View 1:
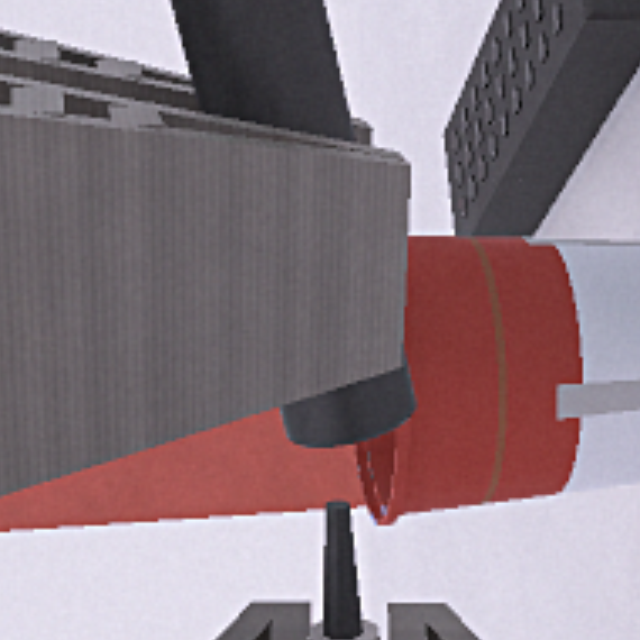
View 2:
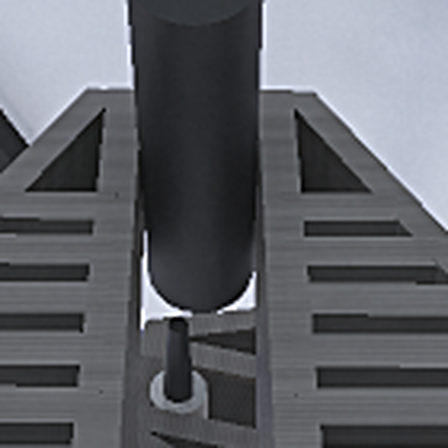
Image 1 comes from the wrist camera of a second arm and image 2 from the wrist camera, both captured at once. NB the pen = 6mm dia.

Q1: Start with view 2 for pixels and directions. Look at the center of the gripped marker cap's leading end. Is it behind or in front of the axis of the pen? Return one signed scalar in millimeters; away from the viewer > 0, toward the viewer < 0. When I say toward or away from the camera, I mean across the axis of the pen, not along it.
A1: +1.0

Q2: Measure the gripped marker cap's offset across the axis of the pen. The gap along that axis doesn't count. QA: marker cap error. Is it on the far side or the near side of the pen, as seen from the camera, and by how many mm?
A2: Far side, 1.0 mm

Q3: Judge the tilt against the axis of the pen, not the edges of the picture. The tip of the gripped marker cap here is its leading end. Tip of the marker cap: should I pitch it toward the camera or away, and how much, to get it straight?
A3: Toward, 11°

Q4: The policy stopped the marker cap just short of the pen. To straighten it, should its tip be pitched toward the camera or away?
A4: Its tip should be pitched toward the camera.

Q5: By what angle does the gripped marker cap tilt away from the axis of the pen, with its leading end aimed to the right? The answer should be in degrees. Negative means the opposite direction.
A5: +1
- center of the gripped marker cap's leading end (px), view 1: x=352, y=422
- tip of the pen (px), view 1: x=337, y=504
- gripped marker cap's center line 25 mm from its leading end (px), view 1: x=260, y=55
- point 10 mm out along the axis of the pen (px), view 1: x=331, y=369
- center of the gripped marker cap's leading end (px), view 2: x=200, y=268
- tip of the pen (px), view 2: x=178, y=324
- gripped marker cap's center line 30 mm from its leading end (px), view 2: x=196, y=67
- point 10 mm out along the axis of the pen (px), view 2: x=177, y=252
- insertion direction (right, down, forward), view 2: [-0.02, 0.66, 0.75]
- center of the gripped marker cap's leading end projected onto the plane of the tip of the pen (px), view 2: x=200, y=315
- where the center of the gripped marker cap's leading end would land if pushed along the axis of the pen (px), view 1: x=356, y=513

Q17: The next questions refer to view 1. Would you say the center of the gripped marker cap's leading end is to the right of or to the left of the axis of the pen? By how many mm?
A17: right, 1.3 mm
